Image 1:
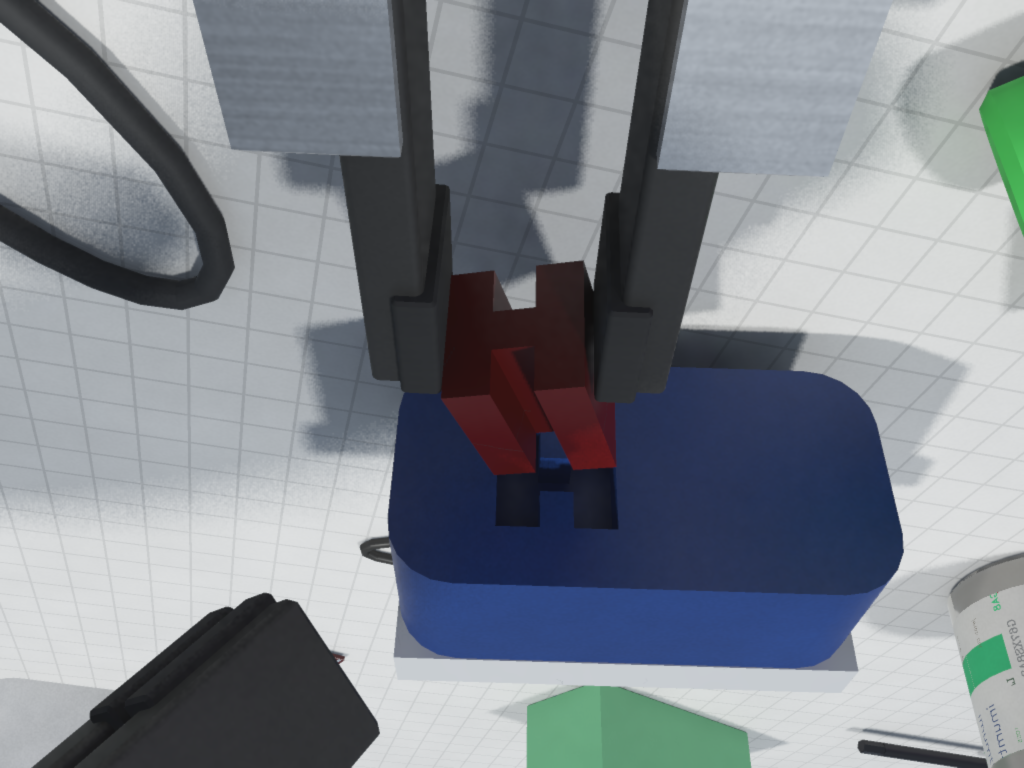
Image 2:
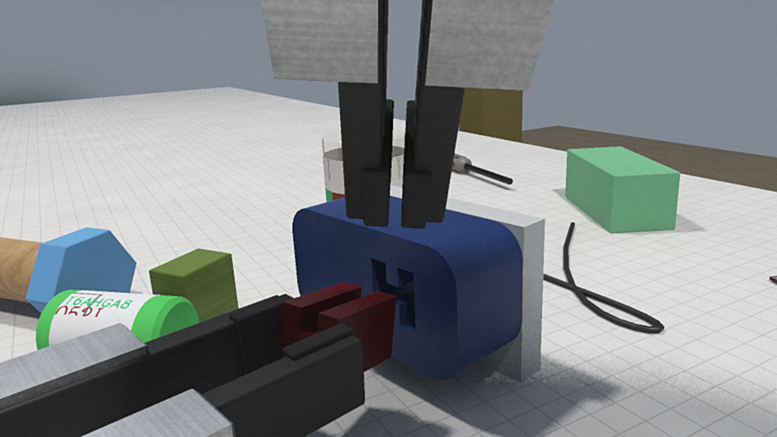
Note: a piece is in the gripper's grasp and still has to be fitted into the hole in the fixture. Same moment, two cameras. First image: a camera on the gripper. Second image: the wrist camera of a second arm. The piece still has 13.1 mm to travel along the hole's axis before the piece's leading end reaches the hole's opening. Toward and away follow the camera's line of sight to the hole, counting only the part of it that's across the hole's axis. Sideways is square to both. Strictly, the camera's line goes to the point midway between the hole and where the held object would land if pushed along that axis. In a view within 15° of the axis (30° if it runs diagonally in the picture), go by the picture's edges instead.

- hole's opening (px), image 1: (556, 474)
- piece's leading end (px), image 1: (554, 414)
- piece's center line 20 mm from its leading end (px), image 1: (529, 362)
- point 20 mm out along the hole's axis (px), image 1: (563, 412)
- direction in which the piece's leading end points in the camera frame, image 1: [0.24, 0.44, 0.87]
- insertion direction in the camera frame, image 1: [-0.02, 0.59, 0.80]
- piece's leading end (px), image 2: (367, 318)
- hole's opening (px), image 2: (392, 294)
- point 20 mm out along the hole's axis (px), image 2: (348, 312)
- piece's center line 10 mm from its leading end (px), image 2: (350, 326)
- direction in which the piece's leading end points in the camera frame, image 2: [0.54, -0.11, 0.83]
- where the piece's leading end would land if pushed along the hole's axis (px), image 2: (395, 306)
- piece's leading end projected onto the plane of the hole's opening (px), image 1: (550, 454)
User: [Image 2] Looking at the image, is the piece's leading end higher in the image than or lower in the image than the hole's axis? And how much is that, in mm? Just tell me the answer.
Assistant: 4.4 mm lower
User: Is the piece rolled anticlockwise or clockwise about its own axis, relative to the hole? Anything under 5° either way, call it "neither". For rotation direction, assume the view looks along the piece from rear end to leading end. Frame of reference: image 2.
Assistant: neither
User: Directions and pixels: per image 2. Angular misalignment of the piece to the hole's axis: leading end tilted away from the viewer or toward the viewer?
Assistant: away
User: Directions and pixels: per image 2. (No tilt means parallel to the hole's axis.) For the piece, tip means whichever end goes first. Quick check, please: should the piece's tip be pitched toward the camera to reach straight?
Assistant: Yes
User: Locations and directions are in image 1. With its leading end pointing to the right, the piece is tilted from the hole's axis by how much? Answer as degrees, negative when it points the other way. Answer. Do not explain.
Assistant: +14
